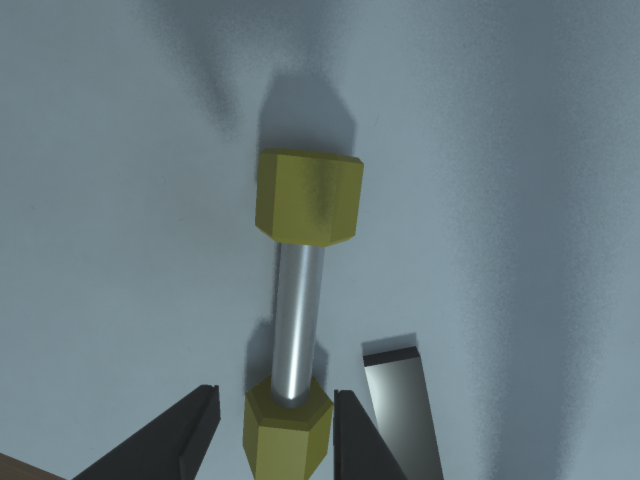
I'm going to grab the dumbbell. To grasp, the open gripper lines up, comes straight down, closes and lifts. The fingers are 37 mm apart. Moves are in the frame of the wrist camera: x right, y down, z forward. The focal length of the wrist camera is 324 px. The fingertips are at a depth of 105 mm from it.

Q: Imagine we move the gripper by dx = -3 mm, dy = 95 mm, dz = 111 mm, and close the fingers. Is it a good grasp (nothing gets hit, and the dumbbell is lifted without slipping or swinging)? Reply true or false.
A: false

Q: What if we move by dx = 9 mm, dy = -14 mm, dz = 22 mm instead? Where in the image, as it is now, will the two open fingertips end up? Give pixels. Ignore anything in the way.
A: (260, 338) and (354, 342)

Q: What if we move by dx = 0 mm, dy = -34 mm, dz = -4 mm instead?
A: (216, 301) and (334, 304)

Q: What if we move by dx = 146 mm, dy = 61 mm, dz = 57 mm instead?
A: (545, 467) and (621, 470)
